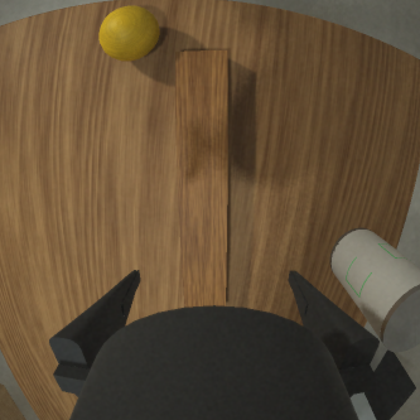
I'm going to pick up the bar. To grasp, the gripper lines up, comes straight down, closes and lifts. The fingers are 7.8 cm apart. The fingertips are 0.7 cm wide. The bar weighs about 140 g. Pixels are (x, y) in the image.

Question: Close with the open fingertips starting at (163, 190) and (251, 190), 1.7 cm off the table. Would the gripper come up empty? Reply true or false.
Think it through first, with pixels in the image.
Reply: Way in: clear.
The fingers overlap it by 0.4 cm from their tips.
Width at the pads: 4.2 cm
Once gripped, the pads press on it head-on.
Weight: about 140 g
Center of mass: (203, 193), 0.5 cm horizontally from the middle of where it's gripped
The pads can hold that.
Answer: false
